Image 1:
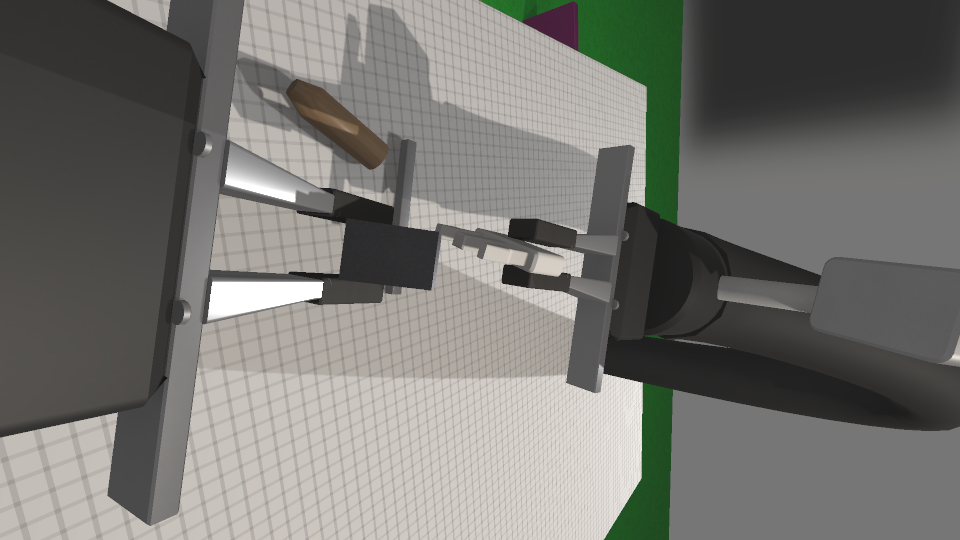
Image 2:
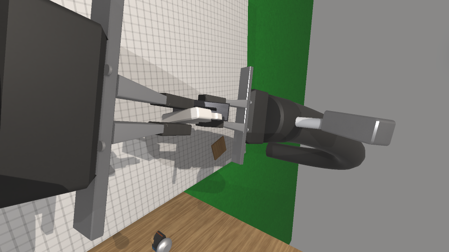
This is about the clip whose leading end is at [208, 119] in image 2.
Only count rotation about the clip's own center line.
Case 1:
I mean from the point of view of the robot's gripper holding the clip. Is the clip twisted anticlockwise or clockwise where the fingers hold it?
Anticlockwise
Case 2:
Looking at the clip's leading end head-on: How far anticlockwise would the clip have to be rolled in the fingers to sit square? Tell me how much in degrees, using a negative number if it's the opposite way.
+13
